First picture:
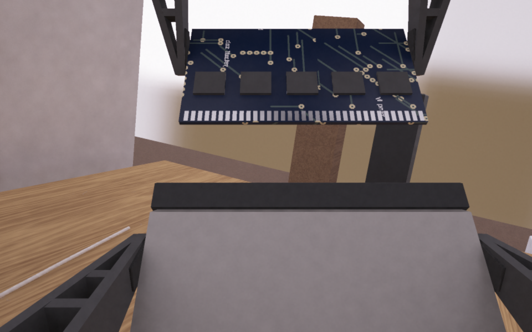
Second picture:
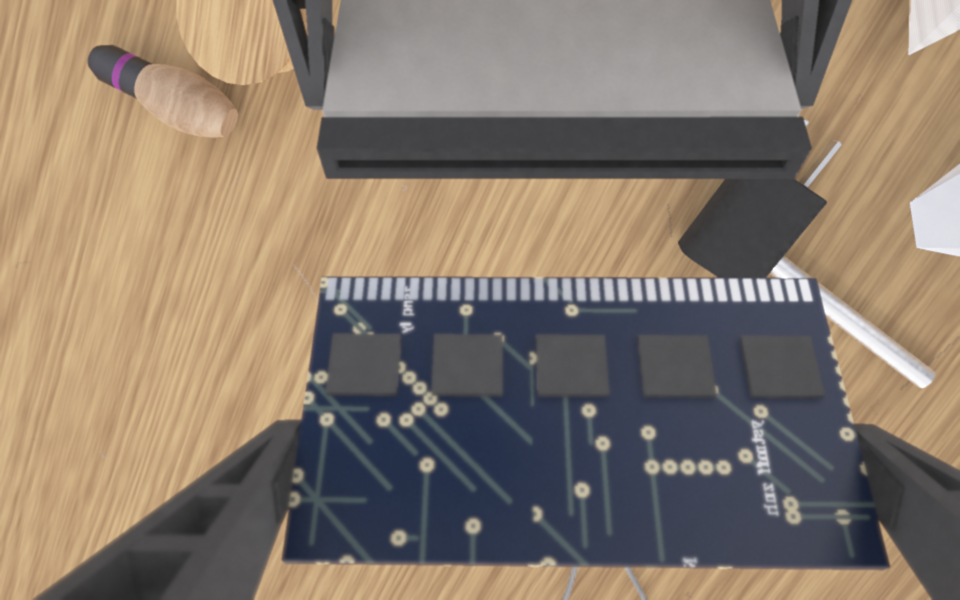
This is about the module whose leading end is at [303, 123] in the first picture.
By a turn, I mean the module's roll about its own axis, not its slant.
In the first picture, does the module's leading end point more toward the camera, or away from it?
toward

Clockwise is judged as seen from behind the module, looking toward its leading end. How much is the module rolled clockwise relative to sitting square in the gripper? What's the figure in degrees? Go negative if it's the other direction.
0
